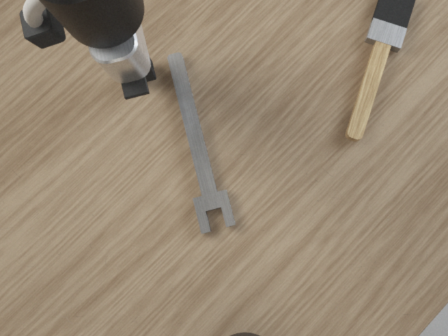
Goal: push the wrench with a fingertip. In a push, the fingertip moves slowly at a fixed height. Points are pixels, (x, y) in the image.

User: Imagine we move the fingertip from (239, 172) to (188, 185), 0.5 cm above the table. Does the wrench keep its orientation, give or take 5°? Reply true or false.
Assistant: false
